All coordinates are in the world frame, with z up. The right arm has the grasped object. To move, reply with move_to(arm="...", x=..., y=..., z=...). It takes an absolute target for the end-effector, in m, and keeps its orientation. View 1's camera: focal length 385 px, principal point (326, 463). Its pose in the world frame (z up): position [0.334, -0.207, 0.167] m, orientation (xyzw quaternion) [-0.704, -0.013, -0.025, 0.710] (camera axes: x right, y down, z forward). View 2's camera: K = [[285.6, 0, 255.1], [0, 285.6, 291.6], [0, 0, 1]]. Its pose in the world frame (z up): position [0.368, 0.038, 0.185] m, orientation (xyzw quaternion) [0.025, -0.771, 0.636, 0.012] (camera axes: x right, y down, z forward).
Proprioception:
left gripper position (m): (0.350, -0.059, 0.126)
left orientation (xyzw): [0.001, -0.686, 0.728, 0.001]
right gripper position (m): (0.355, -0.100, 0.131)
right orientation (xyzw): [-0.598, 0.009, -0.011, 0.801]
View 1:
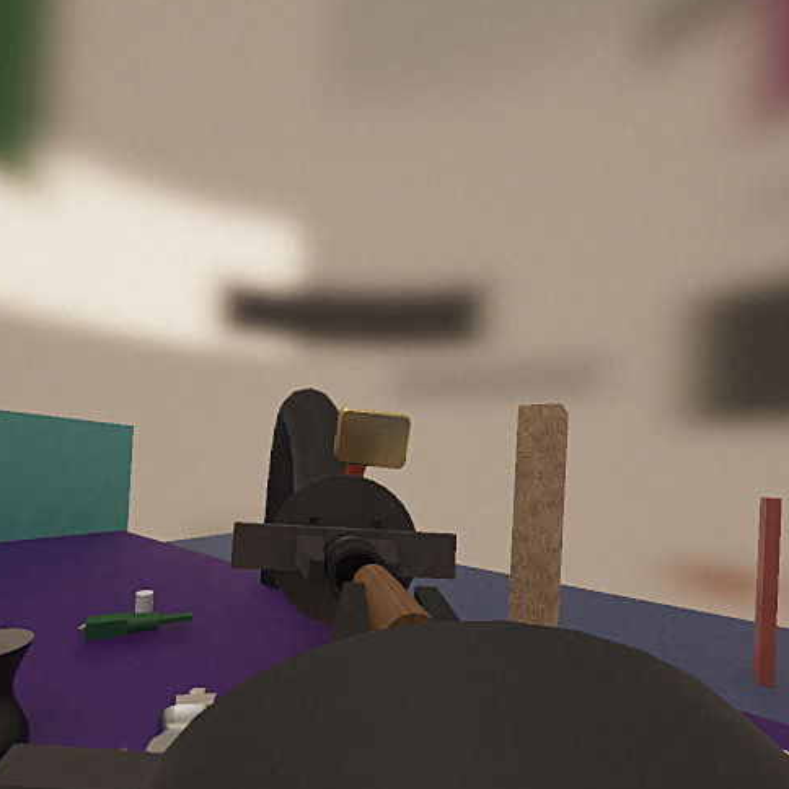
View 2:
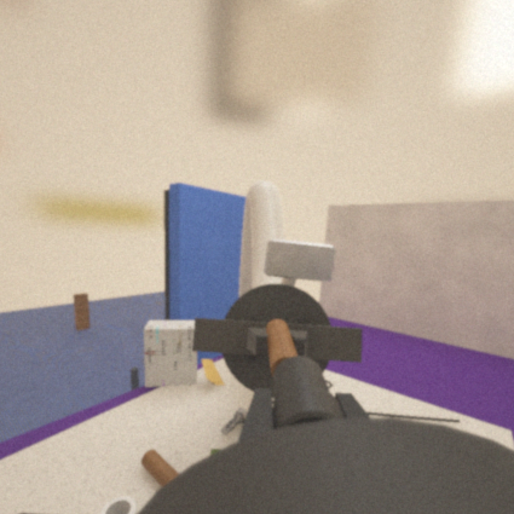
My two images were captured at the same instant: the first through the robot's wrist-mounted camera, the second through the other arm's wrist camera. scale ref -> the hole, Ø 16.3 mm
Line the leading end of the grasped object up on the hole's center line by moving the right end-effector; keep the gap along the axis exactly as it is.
move_to(arm="right", x=0.351, y=-0.100, z=0.132)

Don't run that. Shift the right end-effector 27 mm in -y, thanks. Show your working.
Now at (0.355, -0.100, 0.131)
Move by (0.000, -0.027, 0.000)
x: 0.355 + 0.000 = 0.355
y: -0.100 - 0.027 = -0.127
z: 0.131 + 0.000 = 0.131
So: move_to(arm="right", x=0.355, y=-0.127, z=0.131)
